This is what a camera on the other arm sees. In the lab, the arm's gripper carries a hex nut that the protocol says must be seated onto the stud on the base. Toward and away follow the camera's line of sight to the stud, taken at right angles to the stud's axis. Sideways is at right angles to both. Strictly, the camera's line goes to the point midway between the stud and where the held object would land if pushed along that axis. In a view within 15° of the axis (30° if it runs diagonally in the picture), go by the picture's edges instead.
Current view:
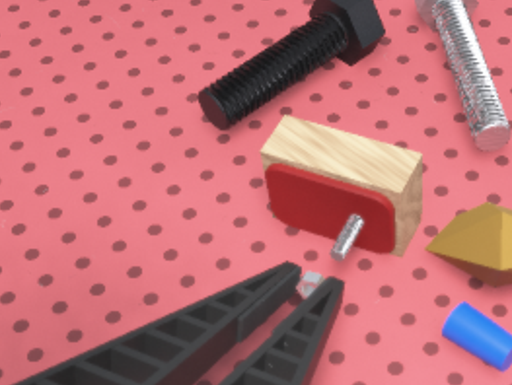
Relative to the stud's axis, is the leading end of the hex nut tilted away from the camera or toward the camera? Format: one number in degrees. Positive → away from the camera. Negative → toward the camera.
10
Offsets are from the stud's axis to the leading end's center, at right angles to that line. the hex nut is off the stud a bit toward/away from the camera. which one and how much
away, 3 mm
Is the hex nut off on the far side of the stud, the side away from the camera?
Yes
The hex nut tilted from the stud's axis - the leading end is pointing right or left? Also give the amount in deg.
Left, 2 degrees
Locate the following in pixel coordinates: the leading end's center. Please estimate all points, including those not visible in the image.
[315, 281]
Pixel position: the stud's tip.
[336, 256]
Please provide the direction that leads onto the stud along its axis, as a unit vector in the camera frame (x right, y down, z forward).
[0.39, -0.76, 0.52]
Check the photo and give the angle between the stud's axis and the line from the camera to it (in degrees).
57 degrees
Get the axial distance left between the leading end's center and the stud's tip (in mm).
12 mm
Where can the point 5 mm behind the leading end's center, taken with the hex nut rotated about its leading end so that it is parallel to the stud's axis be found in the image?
[309, 291]
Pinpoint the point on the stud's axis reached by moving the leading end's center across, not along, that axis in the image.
[322, 281]
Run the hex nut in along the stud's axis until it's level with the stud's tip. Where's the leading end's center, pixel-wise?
[329, 256]
